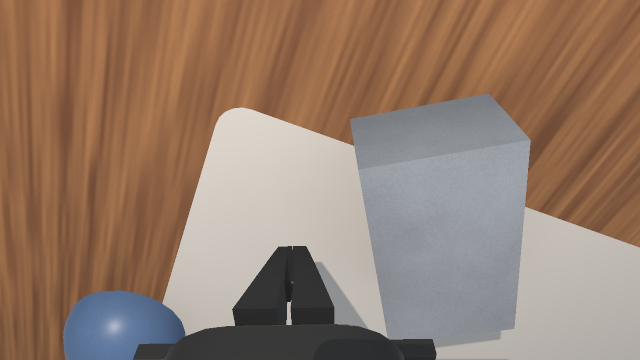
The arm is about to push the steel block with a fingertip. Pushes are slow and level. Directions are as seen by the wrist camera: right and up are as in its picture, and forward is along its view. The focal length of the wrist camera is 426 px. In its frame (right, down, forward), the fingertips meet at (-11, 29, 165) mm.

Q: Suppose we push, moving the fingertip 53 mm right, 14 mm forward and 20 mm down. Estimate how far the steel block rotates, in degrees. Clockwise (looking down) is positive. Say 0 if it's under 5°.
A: -29

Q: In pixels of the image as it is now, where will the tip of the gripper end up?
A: (421, 297)

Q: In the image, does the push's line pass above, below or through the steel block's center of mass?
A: Below it

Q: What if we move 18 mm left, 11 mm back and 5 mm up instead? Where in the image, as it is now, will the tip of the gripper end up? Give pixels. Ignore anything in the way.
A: (242, 245)
